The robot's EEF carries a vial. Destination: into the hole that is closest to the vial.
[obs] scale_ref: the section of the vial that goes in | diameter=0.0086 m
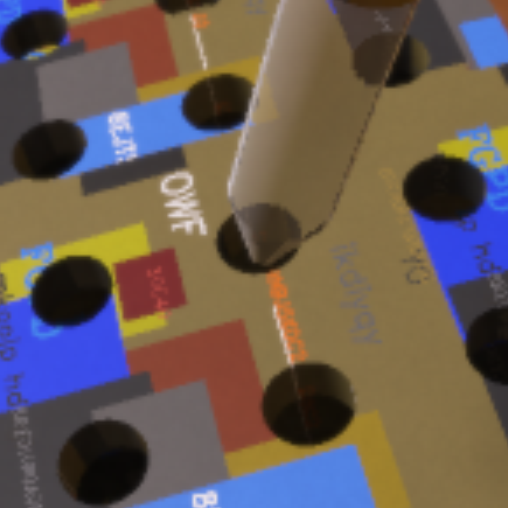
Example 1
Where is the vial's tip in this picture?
x=262, y=254

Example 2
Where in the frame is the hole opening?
x=308, y=403

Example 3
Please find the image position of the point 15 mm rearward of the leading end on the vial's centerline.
x=302, y=134

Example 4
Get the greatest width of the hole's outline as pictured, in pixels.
95

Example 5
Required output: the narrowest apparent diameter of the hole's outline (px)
84

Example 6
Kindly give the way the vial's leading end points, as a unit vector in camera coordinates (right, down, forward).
[-0.32, 0.55, 0.77]

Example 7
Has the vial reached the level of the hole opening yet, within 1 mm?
No

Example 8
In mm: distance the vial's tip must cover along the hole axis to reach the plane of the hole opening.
27.5 mm

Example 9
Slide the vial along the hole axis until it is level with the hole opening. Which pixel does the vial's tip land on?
x=298, y=409

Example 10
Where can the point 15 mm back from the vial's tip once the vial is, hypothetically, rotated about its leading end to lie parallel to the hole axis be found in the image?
x=236, y=136

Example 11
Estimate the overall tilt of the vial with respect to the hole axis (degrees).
19
